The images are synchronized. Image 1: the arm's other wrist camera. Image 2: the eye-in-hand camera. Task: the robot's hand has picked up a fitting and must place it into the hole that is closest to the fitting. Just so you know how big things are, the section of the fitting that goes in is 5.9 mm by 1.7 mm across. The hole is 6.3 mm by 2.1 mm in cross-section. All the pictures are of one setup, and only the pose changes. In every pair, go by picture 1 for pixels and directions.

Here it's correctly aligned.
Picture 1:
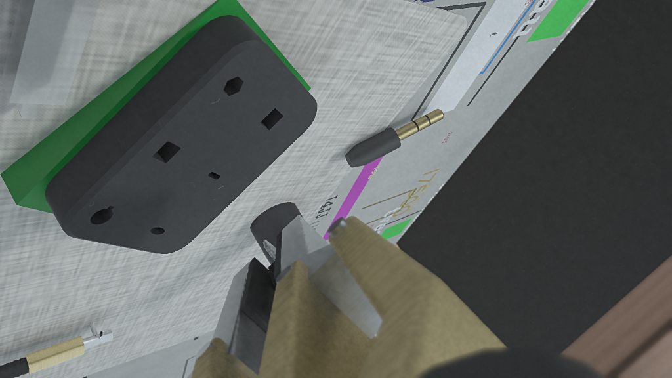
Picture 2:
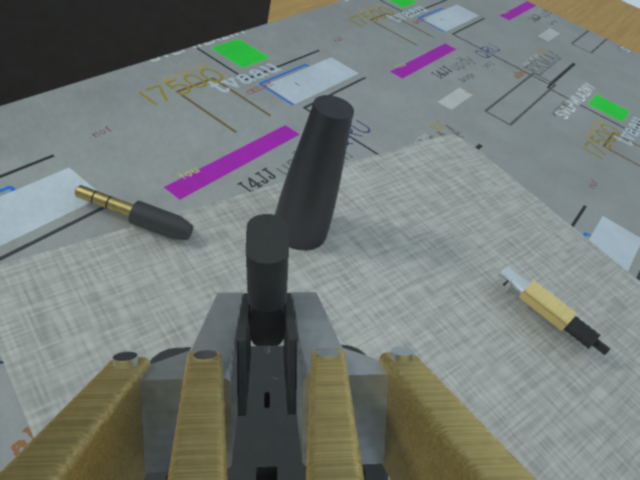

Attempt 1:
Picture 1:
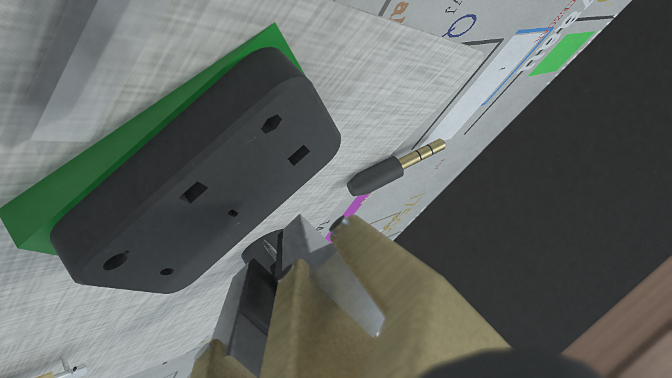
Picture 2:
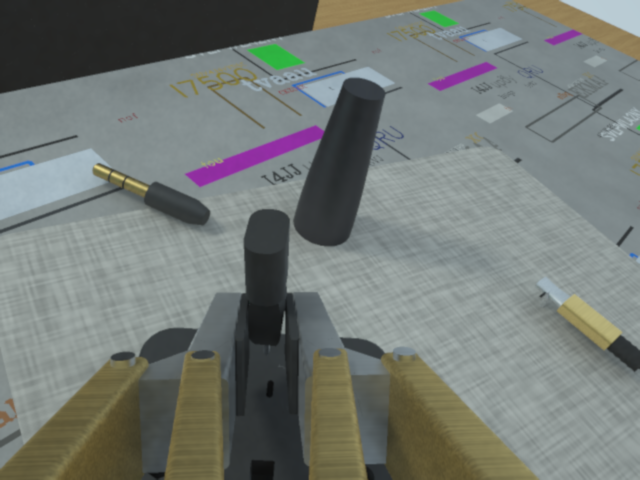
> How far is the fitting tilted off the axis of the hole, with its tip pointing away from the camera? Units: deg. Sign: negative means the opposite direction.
0
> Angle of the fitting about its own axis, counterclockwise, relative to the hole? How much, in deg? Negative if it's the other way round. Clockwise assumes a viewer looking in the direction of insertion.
-3
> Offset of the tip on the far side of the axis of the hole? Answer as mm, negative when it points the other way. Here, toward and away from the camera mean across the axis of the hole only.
4.6
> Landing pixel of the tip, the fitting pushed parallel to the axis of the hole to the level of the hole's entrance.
[242, 213]

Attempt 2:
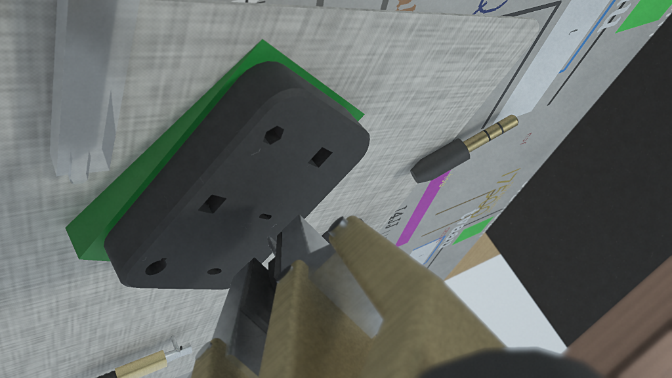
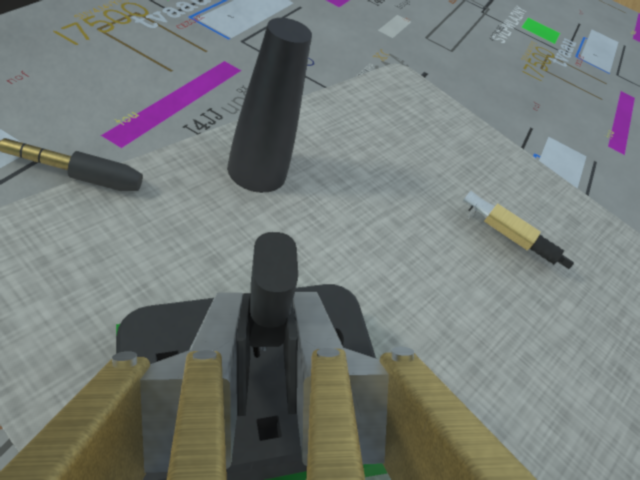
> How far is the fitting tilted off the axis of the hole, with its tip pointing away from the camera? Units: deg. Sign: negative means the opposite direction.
4
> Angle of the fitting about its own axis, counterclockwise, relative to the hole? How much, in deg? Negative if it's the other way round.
-8
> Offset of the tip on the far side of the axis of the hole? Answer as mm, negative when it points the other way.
-3.4
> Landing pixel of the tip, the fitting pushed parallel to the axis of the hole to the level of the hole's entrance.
[255, 217]

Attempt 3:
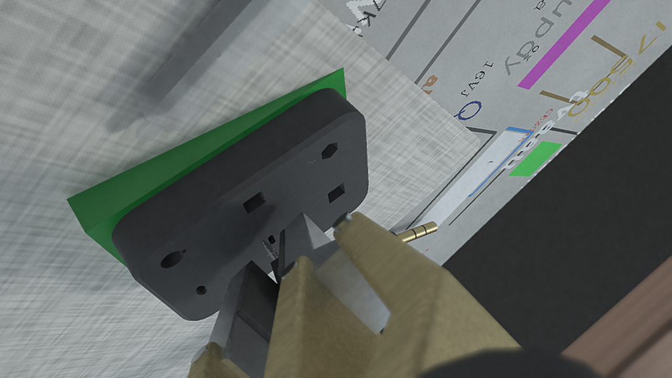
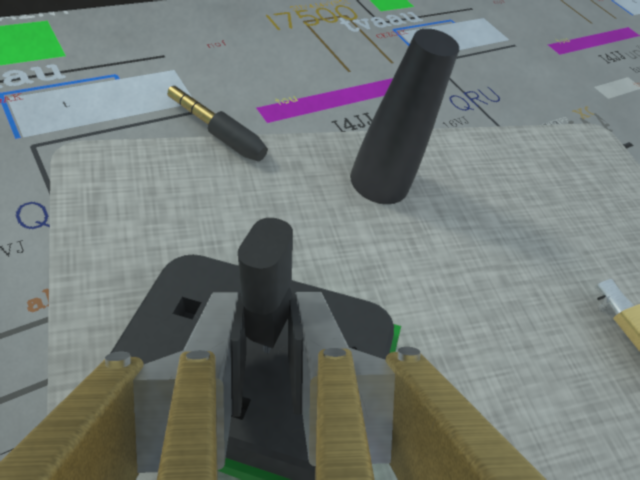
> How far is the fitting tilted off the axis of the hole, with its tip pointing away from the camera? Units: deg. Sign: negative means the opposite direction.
-1
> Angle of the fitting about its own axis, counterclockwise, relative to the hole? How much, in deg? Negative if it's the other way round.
-4
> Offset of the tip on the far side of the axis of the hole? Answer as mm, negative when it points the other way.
-8.0
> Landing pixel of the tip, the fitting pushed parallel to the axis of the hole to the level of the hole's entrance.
[259, 235]
